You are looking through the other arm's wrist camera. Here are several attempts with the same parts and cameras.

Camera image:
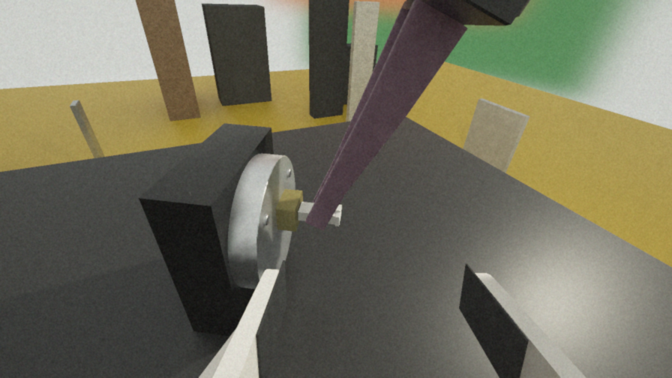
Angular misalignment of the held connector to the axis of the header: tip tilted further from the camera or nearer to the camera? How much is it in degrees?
0°

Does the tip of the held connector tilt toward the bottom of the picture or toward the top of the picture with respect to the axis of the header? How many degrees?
0°

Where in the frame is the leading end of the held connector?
(299, 210)

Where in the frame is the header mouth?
(299, 210)

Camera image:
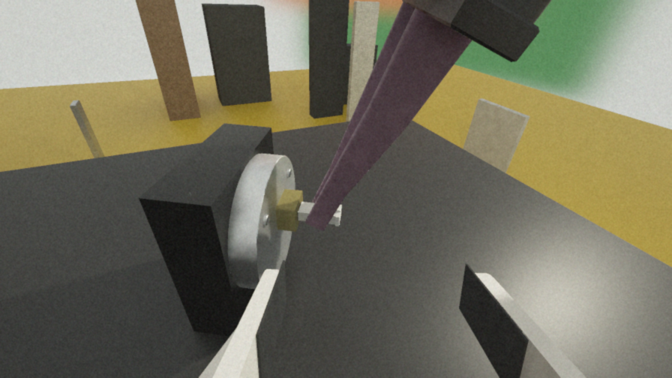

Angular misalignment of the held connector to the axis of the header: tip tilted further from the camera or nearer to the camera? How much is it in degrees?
0°

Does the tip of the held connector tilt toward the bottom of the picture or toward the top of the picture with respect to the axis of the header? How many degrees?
0°

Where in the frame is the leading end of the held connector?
(299, 210)

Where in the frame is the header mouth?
(299, 210)

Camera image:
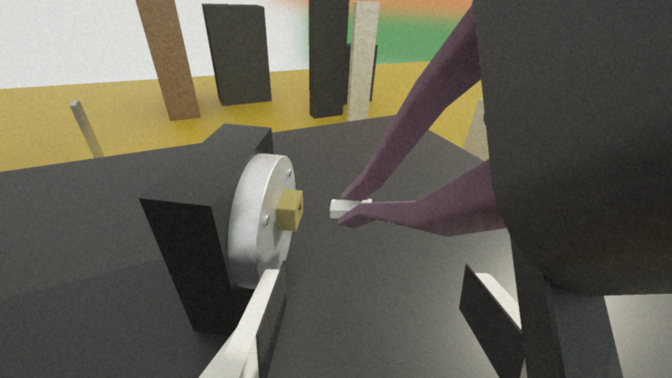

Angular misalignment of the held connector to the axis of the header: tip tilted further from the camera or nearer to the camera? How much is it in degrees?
Further, 3°

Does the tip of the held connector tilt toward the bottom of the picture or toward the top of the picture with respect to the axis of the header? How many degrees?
Down, 5°

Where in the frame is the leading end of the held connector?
(330, 208)

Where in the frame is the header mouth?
(299, 210)

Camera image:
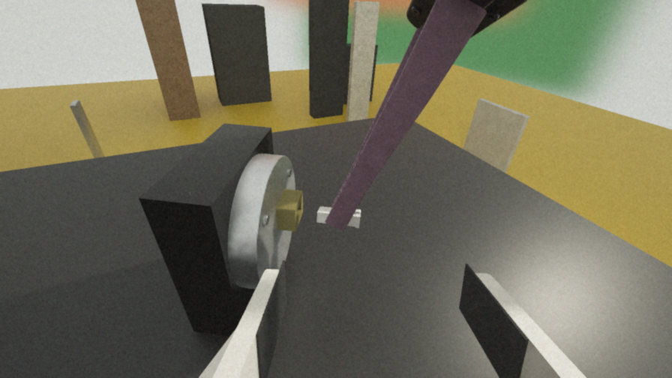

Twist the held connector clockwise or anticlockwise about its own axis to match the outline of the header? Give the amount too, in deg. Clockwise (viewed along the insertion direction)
Anticlockwise, 19°

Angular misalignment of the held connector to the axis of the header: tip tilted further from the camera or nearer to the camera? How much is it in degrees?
0°

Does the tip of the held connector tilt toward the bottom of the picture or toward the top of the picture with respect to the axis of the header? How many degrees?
0°

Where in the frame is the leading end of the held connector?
(318, 214)

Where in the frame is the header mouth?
(299, 210)

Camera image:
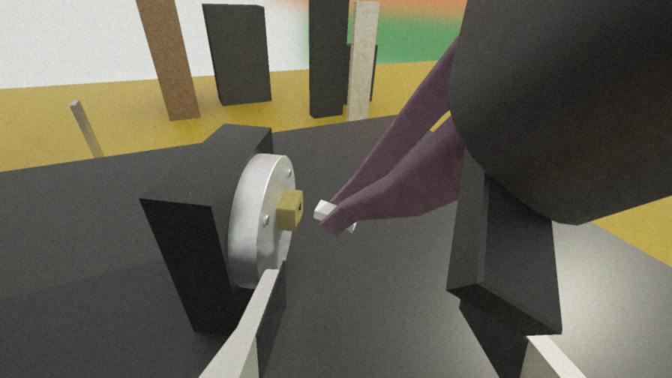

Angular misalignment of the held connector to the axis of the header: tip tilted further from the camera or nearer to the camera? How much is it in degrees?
Further, 4°

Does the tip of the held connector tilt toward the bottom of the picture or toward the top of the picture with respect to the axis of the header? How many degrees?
Up, 13°

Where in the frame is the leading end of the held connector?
(317, 208)

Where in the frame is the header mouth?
(299, 210)

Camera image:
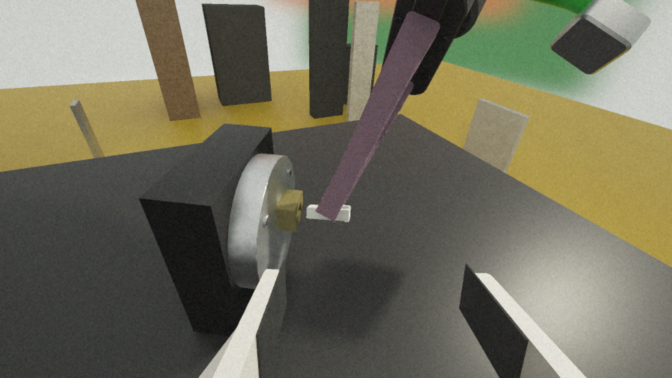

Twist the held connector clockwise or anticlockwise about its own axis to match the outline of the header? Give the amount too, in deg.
Anticlockwise, 27°

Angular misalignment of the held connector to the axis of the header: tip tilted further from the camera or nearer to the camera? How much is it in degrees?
Further, 3°

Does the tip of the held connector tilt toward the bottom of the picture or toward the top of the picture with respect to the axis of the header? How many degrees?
Down, 2°

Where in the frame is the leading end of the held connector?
(308, 211)

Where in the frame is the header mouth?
(299, 210)

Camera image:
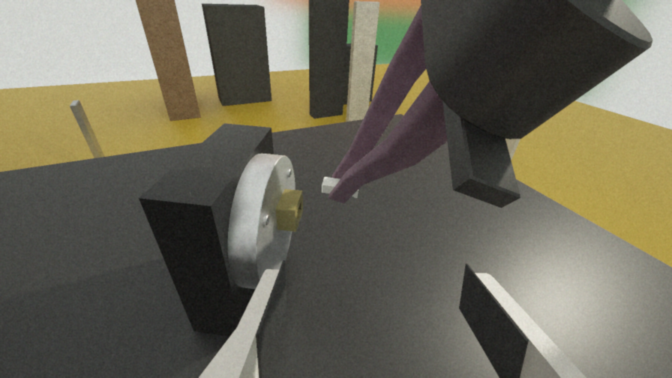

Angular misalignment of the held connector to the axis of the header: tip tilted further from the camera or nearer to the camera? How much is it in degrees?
0°

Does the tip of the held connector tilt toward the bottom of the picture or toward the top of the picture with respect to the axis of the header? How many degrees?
Up, 1°

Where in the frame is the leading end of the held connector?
(322, 184)

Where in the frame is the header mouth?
(299, 210)

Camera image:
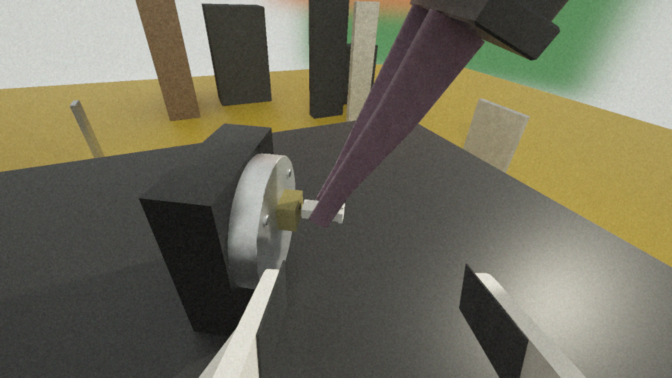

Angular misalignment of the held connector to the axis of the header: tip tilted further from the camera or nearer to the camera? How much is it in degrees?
Further, 1°

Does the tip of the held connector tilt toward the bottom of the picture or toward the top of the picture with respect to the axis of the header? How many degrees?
Down, 1°

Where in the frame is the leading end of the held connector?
(302, 208)

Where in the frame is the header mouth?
(299, 210)
